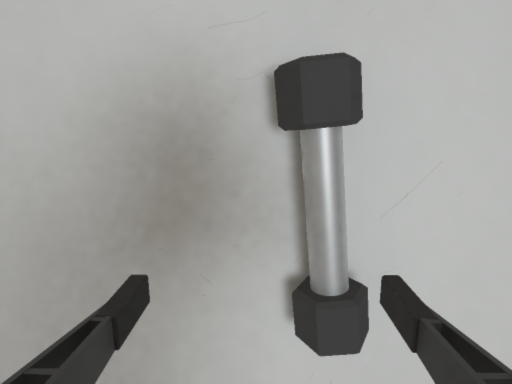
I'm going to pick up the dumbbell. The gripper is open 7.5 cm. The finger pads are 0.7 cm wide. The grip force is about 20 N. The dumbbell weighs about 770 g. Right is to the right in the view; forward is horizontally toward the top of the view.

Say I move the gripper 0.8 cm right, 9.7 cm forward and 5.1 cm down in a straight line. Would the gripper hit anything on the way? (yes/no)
no
